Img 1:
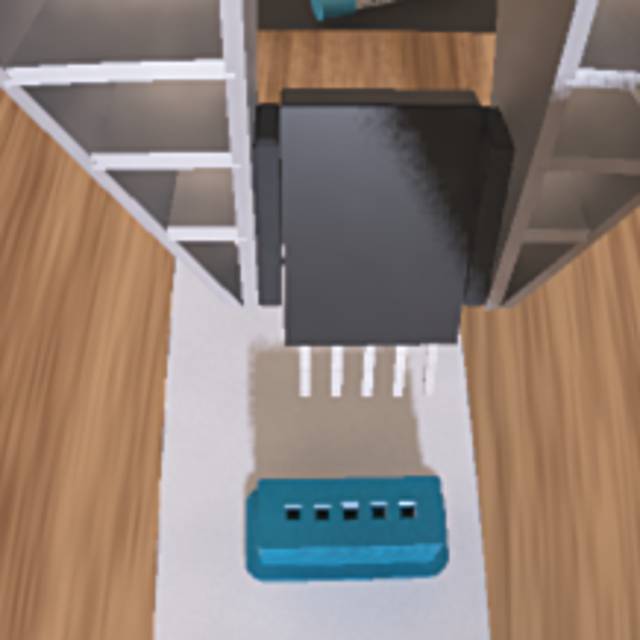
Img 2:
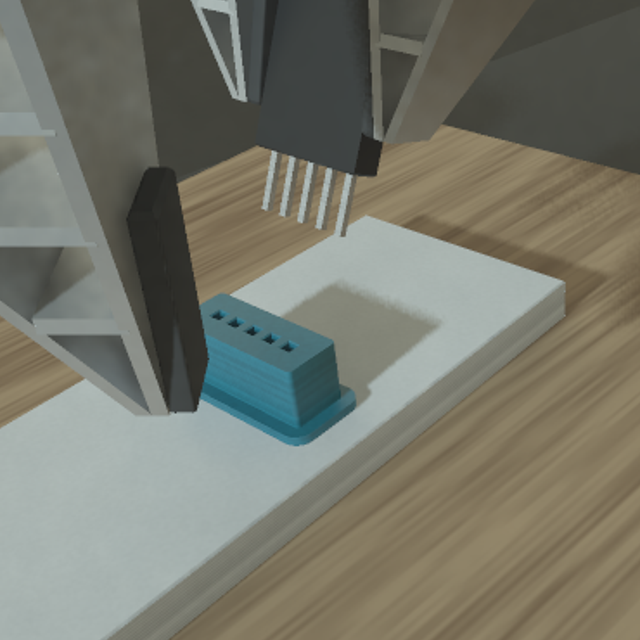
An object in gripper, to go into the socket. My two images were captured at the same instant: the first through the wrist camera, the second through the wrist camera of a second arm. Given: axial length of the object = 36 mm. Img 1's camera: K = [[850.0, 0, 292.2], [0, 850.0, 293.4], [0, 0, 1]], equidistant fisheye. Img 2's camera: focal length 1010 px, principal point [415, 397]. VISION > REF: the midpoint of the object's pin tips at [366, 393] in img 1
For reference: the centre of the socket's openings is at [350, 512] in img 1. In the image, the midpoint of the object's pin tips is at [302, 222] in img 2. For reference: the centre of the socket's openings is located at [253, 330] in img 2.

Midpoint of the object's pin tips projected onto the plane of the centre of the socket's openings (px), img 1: [359, 433]

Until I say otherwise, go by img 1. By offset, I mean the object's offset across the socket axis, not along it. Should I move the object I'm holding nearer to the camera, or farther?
I should move it nearer.

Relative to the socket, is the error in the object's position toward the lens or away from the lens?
Away from the lens
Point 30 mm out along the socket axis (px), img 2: [214, 120]
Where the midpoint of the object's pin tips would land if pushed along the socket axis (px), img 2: [313, 300]
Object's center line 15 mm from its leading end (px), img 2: [323, 110]
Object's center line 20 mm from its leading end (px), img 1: [374, 241]
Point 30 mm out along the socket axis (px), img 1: [370, 418]

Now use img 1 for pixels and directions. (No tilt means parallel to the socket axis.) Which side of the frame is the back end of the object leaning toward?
Left

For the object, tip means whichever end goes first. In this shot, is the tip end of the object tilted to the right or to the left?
It's tilted to the right.

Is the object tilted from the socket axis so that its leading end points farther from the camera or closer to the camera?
Closer

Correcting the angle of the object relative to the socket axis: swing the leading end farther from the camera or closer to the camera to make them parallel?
Farther

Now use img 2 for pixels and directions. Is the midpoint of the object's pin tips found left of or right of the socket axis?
Right
